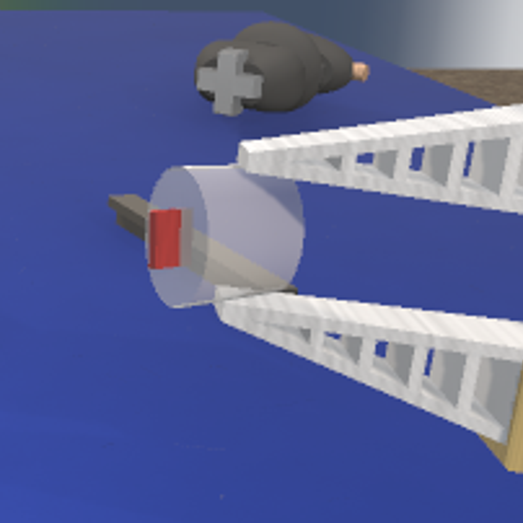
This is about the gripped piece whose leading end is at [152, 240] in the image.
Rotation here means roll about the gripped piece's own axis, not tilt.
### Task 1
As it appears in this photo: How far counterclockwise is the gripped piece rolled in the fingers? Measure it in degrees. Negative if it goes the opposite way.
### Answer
10

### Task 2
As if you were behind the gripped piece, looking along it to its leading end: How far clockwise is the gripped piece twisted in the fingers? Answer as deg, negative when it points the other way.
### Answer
10
